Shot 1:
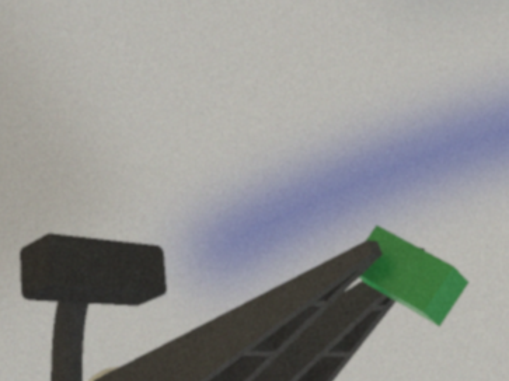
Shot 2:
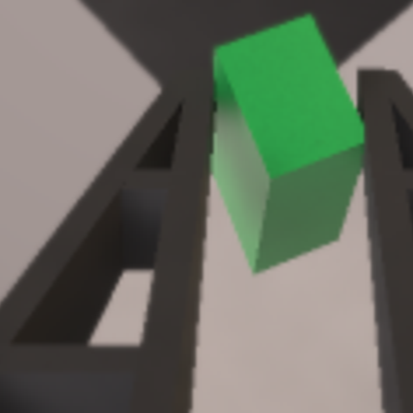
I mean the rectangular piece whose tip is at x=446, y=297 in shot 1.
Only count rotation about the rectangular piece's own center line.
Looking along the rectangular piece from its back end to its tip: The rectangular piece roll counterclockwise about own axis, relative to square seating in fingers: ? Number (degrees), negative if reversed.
23.3
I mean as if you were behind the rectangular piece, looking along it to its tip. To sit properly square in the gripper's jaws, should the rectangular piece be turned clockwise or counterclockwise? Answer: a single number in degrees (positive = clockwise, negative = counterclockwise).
23.3
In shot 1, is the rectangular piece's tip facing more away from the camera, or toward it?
Toward
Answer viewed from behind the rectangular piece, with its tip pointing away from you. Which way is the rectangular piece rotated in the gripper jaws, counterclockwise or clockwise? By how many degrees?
Counterclockwise, 23.3 degrees
